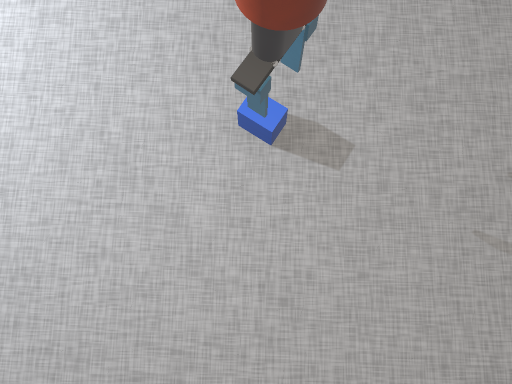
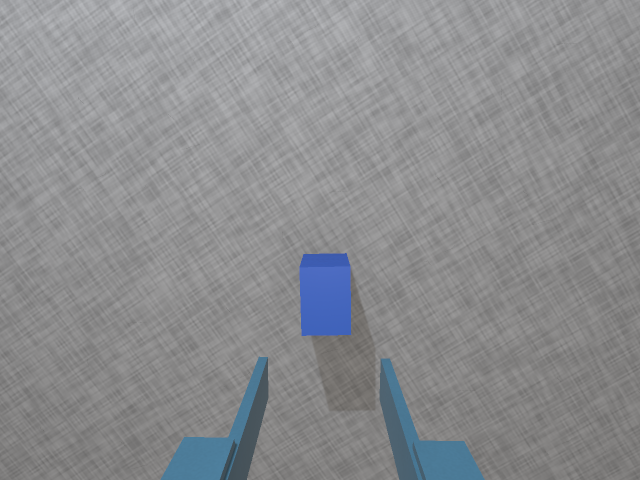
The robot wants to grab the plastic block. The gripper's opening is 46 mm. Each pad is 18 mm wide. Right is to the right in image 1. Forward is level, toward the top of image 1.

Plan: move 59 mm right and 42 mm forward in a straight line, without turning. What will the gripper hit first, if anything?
Nothing
